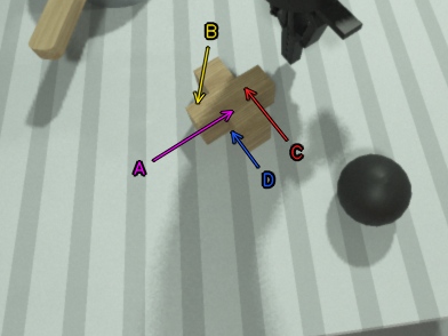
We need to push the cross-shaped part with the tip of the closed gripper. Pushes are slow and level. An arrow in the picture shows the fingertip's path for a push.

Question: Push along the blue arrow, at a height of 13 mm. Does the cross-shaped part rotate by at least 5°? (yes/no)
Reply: yes
